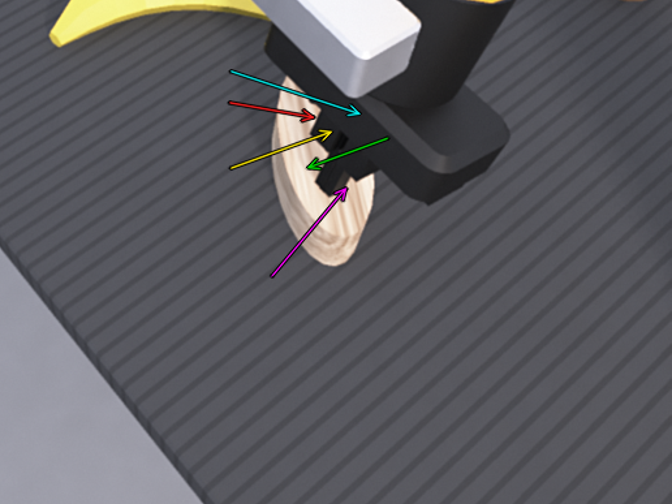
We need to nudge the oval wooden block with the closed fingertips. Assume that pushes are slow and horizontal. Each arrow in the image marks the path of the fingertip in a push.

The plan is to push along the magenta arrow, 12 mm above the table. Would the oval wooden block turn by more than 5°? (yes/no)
yes
